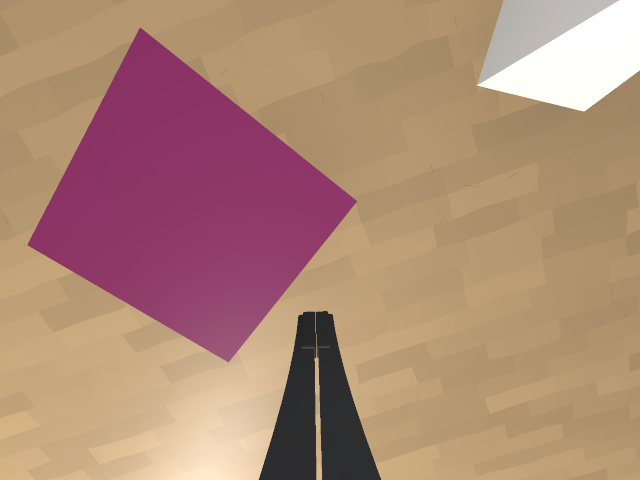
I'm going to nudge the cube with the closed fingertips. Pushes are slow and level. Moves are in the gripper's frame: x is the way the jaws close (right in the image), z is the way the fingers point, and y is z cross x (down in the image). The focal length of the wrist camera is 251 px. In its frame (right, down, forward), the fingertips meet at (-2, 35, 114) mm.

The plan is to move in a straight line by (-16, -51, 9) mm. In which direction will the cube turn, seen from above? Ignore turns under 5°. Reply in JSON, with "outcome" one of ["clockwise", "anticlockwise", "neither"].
{"outcome": "anticlockwise"}
